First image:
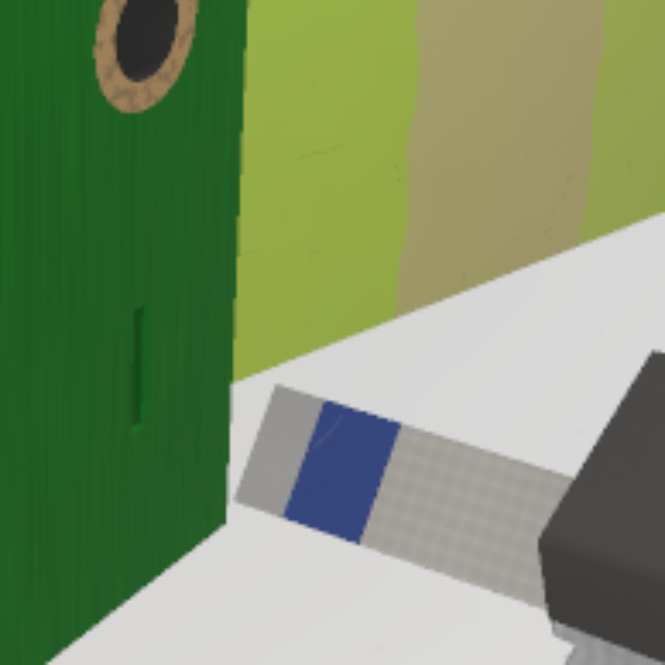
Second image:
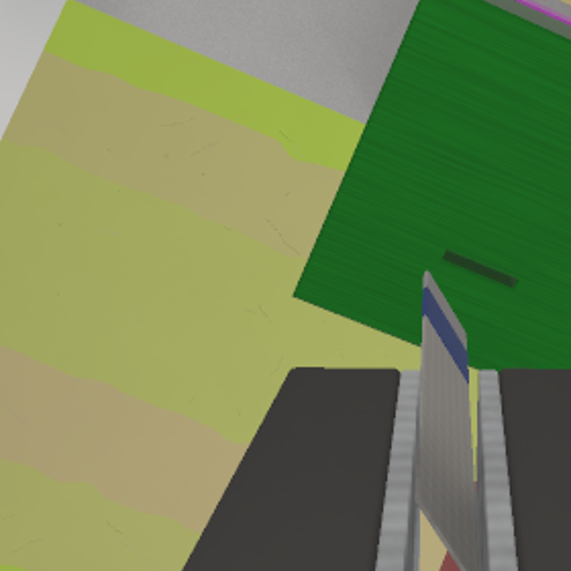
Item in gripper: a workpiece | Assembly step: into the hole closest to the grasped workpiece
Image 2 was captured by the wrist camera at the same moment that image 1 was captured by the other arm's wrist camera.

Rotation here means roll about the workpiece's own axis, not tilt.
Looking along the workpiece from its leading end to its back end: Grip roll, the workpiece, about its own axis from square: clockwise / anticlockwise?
Clockwise

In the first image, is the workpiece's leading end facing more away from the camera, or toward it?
Away

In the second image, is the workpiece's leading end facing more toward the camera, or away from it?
Away
